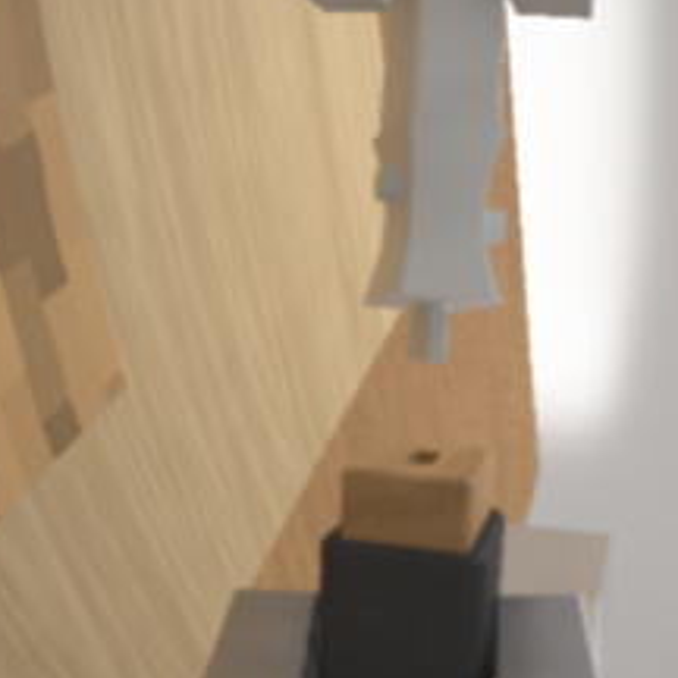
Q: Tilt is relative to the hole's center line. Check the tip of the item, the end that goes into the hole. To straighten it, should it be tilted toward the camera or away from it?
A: Away from it
